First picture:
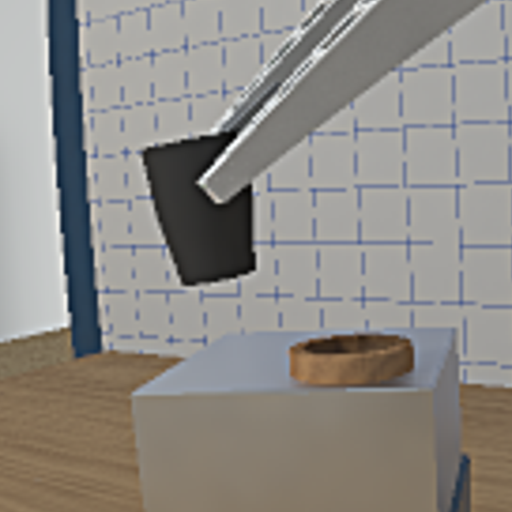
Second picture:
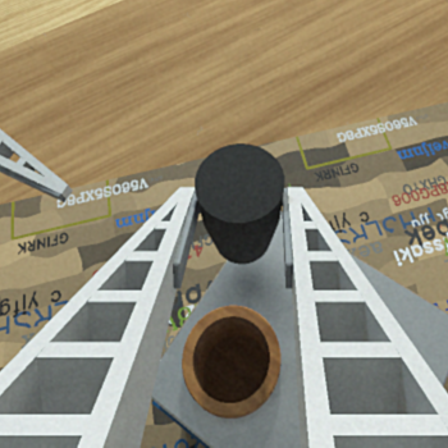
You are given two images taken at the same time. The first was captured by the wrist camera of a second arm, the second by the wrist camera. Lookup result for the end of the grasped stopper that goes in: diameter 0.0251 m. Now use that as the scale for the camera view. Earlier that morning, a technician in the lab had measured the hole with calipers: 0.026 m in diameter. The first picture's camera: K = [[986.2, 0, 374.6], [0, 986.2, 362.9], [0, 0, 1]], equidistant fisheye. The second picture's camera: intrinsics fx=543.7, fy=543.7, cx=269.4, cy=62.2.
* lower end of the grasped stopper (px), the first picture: (218, 276)
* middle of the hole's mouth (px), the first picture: (350, 344)
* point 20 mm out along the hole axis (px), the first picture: (346, 270)
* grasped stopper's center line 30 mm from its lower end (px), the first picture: (196, 161)
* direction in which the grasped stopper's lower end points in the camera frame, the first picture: [0.17, 0.96, 0.24]
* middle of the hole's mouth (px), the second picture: (231, 358)
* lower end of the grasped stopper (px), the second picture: (242, 236)
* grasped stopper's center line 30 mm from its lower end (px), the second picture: (240, 191)
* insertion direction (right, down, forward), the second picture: [0.00, 0.60, 0.80]
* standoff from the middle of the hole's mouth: 21.5 mm
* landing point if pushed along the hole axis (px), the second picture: (245, 256)
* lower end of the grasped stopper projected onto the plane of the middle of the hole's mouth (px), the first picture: (225, 359)

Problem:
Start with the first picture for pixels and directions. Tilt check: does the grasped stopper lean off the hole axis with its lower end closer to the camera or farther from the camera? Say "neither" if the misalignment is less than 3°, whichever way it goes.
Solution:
neither

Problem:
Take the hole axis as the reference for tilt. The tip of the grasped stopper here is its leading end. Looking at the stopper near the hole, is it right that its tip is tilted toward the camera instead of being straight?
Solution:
No

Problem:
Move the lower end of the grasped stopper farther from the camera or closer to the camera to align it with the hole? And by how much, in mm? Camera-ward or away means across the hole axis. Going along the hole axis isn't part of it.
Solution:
farther, 7.2 mm

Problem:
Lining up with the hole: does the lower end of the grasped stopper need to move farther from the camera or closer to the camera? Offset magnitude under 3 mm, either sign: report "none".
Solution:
farther

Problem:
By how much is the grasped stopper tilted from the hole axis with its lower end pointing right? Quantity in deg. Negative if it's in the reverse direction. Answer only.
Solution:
7

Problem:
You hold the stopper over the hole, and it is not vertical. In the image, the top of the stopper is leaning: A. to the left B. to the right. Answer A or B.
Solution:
A

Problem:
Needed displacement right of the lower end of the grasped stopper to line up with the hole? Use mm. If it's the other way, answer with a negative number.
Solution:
33.1

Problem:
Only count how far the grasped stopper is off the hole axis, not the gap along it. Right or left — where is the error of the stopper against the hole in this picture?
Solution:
Left
